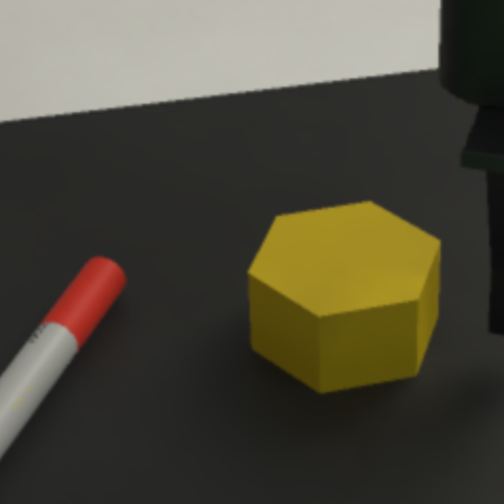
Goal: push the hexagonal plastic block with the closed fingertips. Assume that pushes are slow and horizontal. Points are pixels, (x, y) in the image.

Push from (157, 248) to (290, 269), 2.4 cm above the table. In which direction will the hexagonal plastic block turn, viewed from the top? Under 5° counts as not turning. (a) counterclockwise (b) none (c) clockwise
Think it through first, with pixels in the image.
In the image, it goes mostly right.
The center of mass is at (345, 295). Projected to the push's height, it's at (345, 279).
The push's line passes through the center of mass.
Pushing right, through the center of mass, slides it with almost no turn.
Answer: b
